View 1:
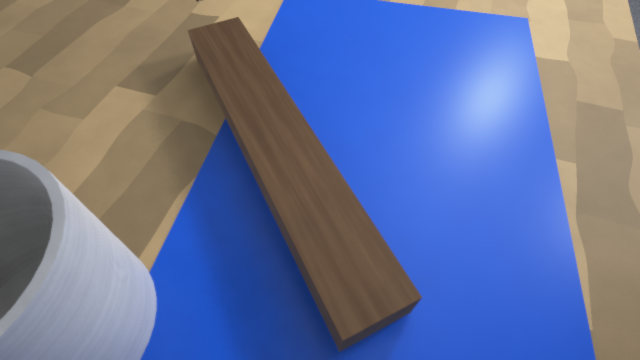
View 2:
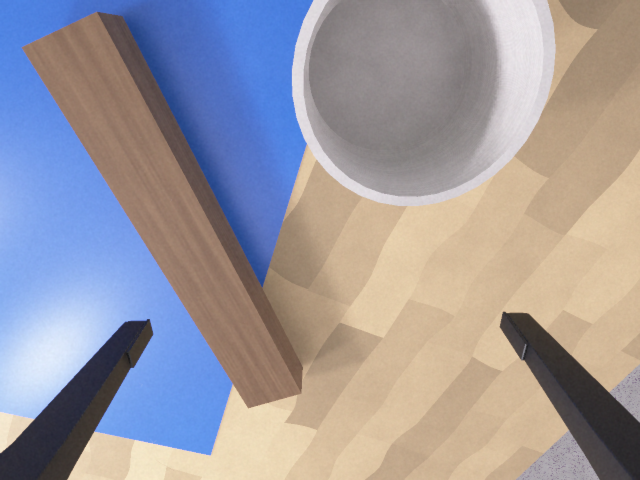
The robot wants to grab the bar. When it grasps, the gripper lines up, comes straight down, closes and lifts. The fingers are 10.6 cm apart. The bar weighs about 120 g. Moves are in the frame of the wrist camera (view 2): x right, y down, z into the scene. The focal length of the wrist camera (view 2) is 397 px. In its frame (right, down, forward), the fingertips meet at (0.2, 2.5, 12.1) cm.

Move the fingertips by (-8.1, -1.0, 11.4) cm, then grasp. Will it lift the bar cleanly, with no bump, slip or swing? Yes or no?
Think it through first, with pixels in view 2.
Open fingertips: (97, 267) and (275, 263)
Their height above the table: 0.4 cm
Way in: clear.
The fingers overlap it by 2.0 cm from their tips.
Width at the pads: 3.9 cm
Once gripped, the pads press on it about 15° from head-on.
Weight: about 120 g
Center of mass: (196, 245), 1.8 cm horizontally from the middle of where it's gripped
The pads can hold that.
Answer: Yes
